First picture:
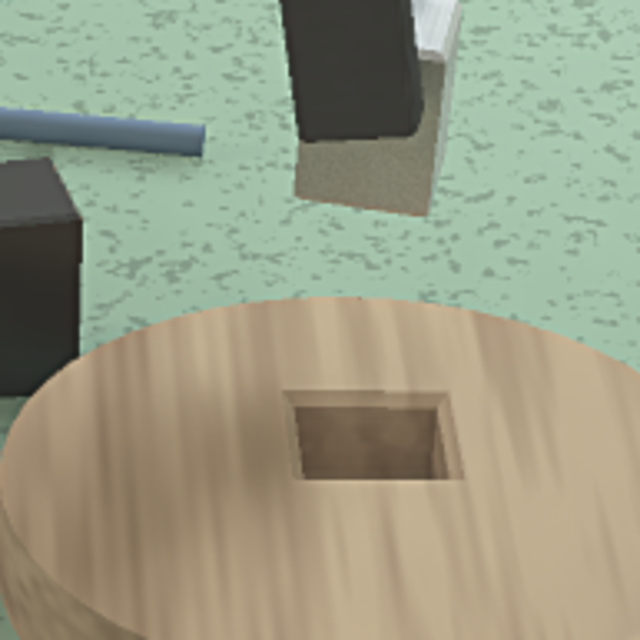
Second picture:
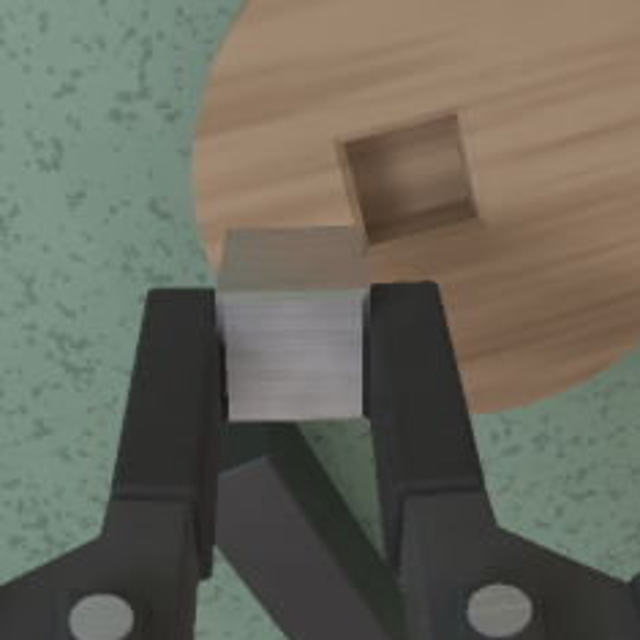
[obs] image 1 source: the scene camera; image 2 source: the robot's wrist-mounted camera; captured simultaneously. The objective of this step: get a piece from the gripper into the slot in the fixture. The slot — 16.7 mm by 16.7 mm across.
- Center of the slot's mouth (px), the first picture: (372, 434)
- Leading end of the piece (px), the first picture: (369, 181)
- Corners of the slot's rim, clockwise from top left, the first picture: (294, 396), (437, 397), (451, 473), (304, 472)
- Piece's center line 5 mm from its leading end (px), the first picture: (373, 142)
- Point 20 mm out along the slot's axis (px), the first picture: (382, 280)
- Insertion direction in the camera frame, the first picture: [-0.04, 0.82, 0.57]
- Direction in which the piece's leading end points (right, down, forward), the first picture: [-0.08, 0.83, 0.56]
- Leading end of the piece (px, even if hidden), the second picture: (293, 283)
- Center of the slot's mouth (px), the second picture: (414, 184)
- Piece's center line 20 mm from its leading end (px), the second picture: (294, 360)
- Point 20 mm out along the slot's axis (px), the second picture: (437, 238)
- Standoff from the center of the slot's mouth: 22 mm
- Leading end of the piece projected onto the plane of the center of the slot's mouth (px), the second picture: (288, 216)
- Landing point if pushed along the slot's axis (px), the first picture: (357, 352)
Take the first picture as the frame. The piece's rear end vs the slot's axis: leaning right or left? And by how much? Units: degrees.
Right, 2 deg
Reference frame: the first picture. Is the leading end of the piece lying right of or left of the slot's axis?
Left
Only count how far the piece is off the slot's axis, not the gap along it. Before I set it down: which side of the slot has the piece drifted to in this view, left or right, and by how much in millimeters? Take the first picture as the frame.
Left, 2 millimeters
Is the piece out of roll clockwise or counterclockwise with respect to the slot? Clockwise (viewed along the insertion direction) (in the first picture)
Clockwise
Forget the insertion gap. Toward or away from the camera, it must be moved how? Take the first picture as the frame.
Toward the camera
